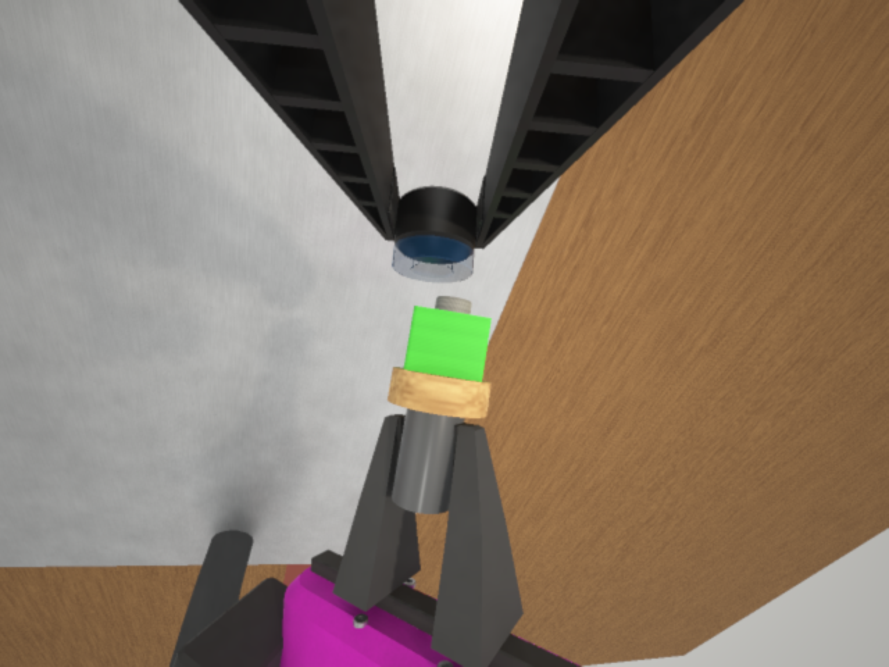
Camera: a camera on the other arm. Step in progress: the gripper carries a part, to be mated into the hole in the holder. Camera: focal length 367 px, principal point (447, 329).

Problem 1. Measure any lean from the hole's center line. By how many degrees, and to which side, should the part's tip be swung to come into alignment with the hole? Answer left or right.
4.8 degrees, left
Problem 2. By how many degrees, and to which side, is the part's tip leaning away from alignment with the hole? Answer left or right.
4.8 degrees, right
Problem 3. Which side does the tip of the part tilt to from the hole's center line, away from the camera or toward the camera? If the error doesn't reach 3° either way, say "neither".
toward
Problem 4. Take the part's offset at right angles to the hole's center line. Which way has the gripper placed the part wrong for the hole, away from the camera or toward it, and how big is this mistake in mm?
Away from the camera, 11.2 mm.
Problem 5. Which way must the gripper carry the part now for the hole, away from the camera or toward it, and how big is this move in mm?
Toward the camera, 11.2 mm.
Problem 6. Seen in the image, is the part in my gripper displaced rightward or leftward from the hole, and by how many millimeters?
Rightward, 8.4 mm
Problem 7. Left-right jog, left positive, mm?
8.4 mm
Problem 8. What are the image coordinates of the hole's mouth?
(432, 271)
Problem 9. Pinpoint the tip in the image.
(454, 299)
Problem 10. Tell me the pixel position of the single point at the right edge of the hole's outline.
(452, 272)
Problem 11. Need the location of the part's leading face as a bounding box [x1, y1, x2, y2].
[437, 295, 471, 303]
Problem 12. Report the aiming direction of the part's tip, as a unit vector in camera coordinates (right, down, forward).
[0.16, -0.98, 0.09]
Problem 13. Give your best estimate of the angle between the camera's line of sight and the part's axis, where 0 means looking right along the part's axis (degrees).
80.3°
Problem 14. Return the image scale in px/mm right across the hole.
3.0
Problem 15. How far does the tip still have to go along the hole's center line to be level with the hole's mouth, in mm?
6.5 mm
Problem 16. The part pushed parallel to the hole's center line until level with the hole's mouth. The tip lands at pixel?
(455, 282)
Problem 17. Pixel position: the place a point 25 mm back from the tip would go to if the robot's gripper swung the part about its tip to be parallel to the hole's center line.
(449, 368)
